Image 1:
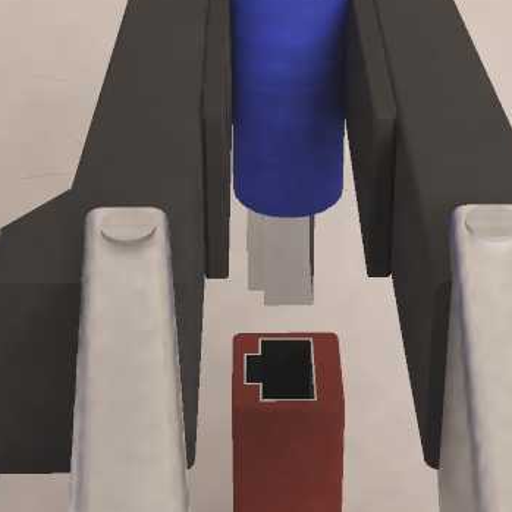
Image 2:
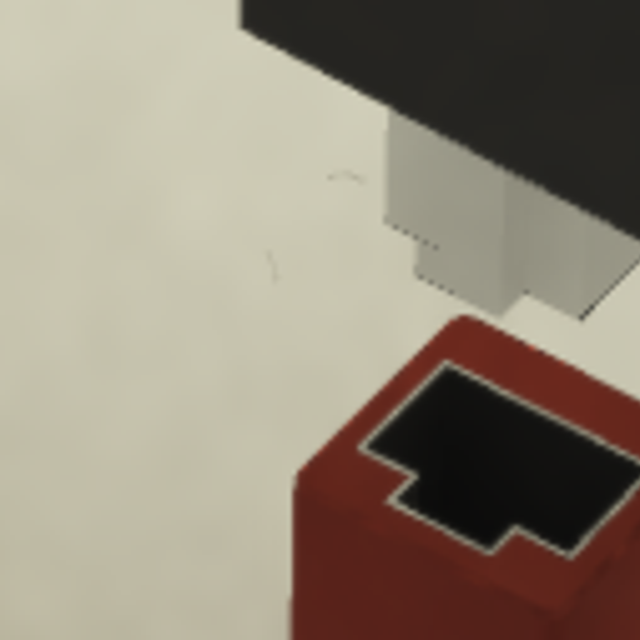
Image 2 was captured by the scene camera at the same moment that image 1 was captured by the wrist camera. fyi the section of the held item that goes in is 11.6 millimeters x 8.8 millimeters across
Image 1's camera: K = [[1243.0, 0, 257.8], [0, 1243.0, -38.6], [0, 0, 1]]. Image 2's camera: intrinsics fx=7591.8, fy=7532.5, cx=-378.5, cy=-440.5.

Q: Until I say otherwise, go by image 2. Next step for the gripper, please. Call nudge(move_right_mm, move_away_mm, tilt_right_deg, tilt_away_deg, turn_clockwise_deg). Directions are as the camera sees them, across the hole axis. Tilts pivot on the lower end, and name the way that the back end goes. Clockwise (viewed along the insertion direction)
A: nudge(-0.1, 0.0, 0, 0, 0)
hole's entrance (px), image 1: (286, 368)
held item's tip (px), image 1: (287, 279)
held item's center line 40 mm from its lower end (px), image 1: (288, 21)
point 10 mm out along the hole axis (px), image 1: (287, 312)
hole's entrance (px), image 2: (506, 458)
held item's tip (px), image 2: (518, 238)
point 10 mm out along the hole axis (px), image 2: (513, 319)
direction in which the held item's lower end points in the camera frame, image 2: [0.04, 0.78, 0.63]
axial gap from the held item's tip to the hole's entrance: 15.7 mm
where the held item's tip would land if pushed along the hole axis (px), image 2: (507, 459)
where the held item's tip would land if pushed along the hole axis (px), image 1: (286, 369)
